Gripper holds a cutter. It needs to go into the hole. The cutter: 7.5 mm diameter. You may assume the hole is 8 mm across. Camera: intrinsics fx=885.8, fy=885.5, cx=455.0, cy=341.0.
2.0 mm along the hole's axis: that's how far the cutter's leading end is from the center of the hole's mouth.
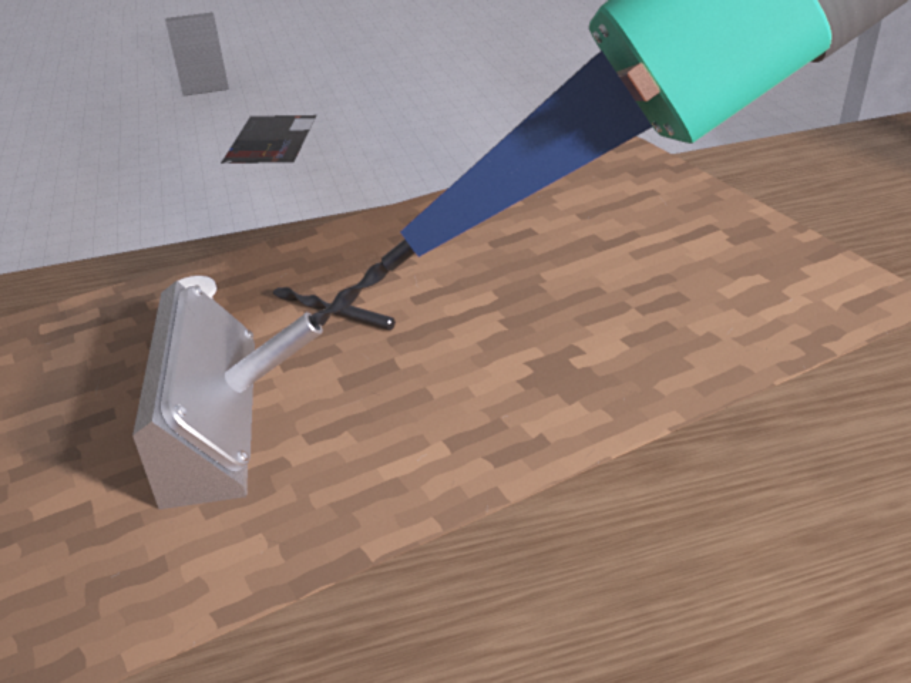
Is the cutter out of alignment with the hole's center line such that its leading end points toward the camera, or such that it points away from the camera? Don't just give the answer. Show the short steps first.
If it were straight, the cutter would be seen about 69° from end-on
It's seen about 62° from end-on
Its rear end leans 69 - 62 = 7° toward the camera, so its leading end points away from the camera
So: away

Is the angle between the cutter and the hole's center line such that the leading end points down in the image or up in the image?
down
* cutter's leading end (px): (317, 320)
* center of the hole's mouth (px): (314, 322)
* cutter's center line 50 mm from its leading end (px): (400, 254)
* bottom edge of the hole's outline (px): (319, 330)
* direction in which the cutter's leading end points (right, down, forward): [-0.75, 0.54, 0.38]
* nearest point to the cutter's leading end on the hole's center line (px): (317, 320)
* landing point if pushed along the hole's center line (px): (314, 322)
